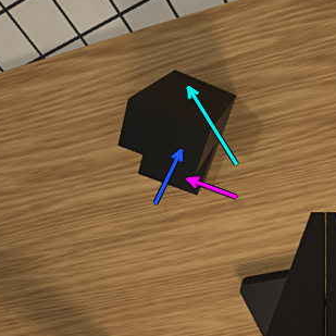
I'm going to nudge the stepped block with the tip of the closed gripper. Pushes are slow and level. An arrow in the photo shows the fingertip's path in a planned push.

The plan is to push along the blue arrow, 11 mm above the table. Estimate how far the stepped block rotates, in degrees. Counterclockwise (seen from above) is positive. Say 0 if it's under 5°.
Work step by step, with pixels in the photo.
The push goes from (155, 202) to (180, 150).
In the photo, it goes mostly up.
The center of mass is at (183, 130). Projected to the push's height, it's at (189, 123).
The push's line passes through the center of mass.
Pushing up, through the center of mass, slides it with almost no turn.
Answer: 0
